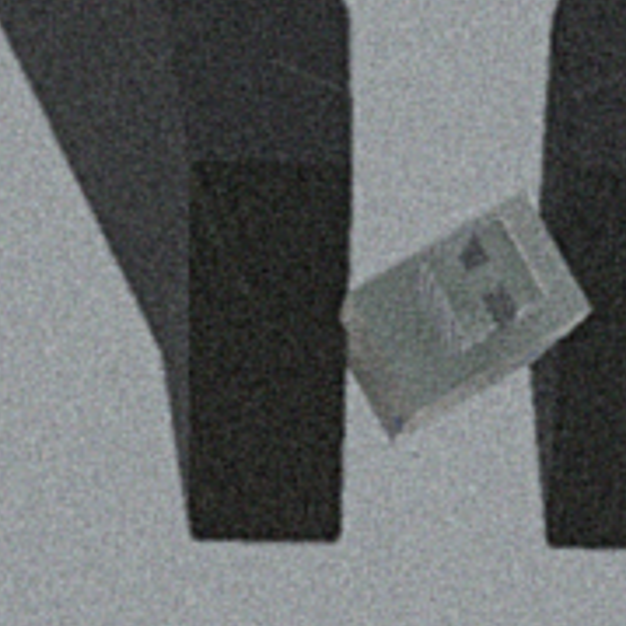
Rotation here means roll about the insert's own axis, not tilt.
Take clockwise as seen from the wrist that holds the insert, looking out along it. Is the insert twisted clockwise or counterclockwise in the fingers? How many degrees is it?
31 degrees clockwise

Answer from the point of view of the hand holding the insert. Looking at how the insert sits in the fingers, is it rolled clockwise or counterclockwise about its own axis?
Clockwise
